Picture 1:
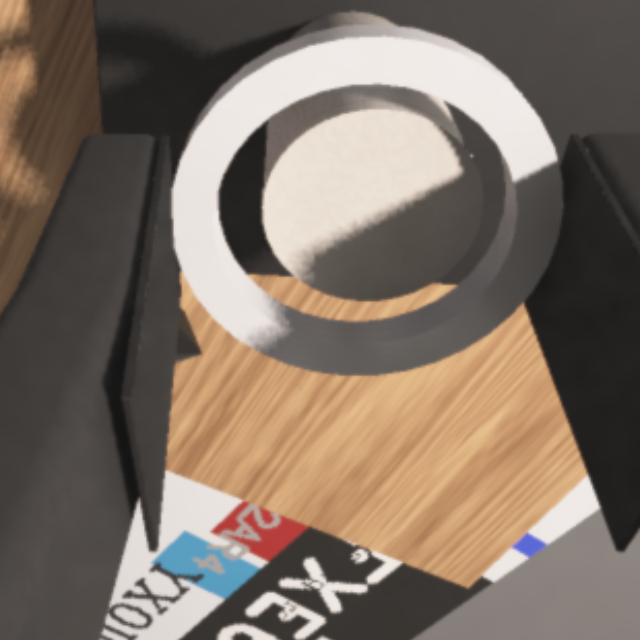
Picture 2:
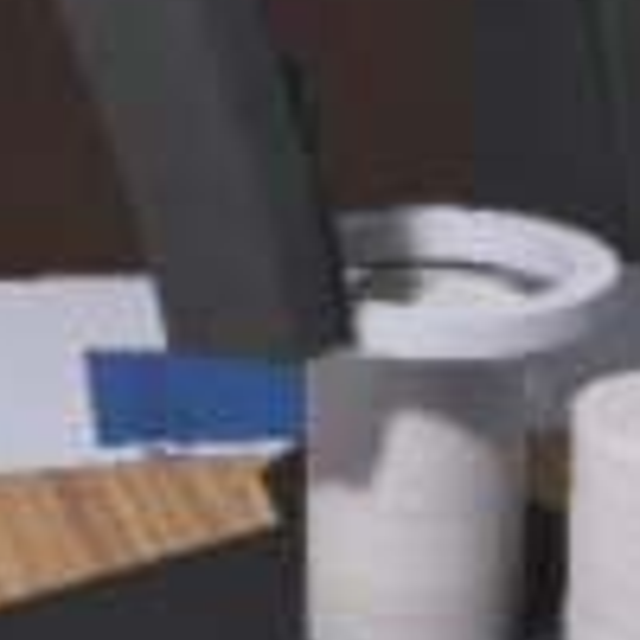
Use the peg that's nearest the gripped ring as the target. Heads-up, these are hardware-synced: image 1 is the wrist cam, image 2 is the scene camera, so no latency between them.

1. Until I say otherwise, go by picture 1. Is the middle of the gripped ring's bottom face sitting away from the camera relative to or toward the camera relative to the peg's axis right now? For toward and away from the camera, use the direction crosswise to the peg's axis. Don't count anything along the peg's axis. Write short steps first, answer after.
Picture 1: leading end at (359, 206), peg at (371, 212)
Picture 2: leading end at (432, 301), peg at (418, 304)
Let g be the gap along the axis, d the offset away from picture 1's camera, and s the offset to the right in picture 1
s ≈ -1.2 mm
In picture 1 it looks -0.9 mm out along the axis: 0.49 g + 0.87 d + 0.01 s = -0.9
In picture 2 it looks 0.3 mm out along the axis: 0.95 g + 0.18 d - 0.27 s = 0.3
Solving: g = 0.2 mm, d = -1.1 mm
=> toward
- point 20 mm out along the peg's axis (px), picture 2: (420, 134)
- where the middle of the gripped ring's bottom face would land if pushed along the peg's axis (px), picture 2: (432, 303)
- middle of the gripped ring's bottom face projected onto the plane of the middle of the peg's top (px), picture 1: (359, 205)
